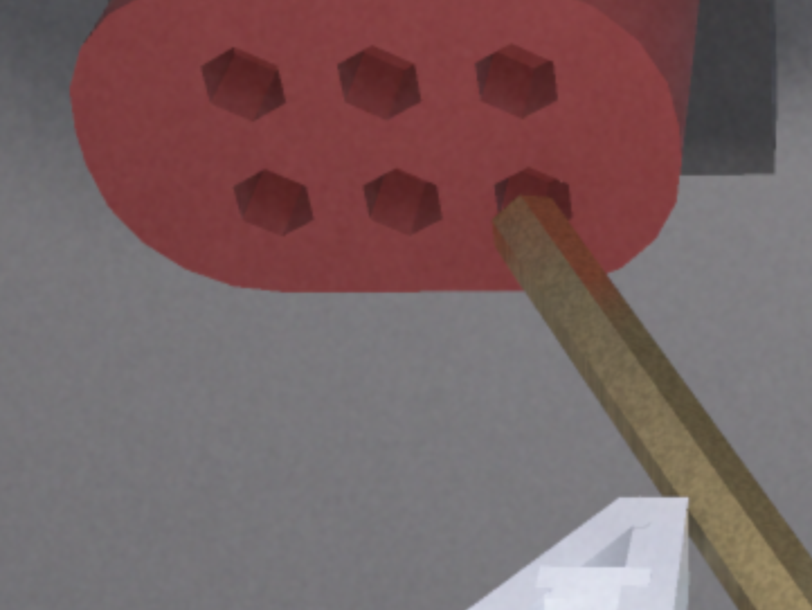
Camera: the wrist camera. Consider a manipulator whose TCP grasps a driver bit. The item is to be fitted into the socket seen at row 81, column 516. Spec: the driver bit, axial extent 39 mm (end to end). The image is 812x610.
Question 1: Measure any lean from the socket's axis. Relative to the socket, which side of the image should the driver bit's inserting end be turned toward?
Right
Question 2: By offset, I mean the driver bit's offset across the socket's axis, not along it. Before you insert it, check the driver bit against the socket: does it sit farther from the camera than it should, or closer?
Farther
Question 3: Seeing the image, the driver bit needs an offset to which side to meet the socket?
The left
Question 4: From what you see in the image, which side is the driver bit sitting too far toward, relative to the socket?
The right
